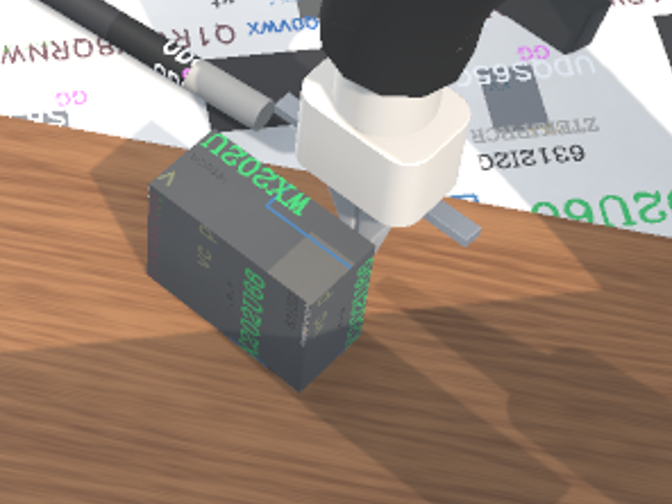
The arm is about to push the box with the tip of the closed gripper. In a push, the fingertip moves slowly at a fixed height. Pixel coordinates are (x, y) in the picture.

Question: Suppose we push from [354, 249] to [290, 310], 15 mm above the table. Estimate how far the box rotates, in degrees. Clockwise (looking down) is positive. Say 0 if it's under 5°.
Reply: 16
